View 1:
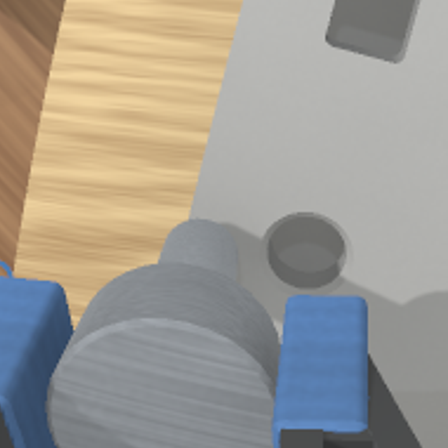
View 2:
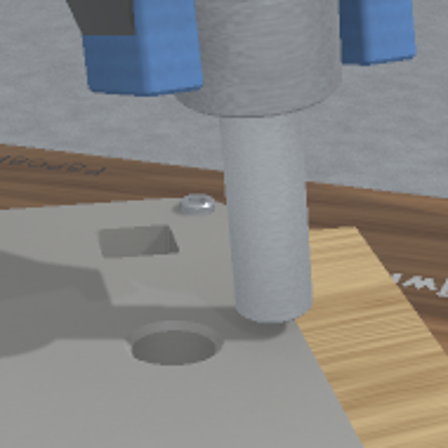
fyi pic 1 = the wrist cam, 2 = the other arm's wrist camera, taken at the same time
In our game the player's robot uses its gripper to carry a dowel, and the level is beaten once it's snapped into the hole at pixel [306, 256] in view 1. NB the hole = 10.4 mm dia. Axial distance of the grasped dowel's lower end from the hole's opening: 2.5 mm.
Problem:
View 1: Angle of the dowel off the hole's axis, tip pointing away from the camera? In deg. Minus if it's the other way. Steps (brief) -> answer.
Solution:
If it were straight, the dowel would be seen about 24° from end-on
It's seen about 21° from end-on
Its back end leans 24 - 21 = 3° toward the camera, so its tip points away from the camera
So: 3

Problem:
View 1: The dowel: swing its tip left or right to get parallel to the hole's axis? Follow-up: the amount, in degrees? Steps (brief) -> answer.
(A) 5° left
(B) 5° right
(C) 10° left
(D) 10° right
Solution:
Tip at [200, 252]
30 mm back along its center line: [177, 359]
If it were straight, that would be at [145, 365]
The difference has a component of 29.1 px right
At about 10.71 px/mm, that's 29.1 / 10.71 = 2.7 mm
Its back end leans asin(2.7 / 30) = 5° that way, so its tip points left
So: B
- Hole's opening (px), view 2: [173, 342]
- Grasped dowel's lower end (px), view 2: [274, 306]
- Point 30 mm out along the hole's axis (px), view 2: [169, 105]
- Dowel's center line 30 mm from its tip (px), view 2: [256, 78]
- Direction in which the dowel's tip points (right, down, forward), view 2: [0.08, 0.88, 0.47]
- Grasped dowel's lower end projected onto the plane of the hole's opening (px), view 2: [274, 324]
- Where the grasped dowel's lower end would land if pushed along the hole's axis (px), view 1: [204, 245]
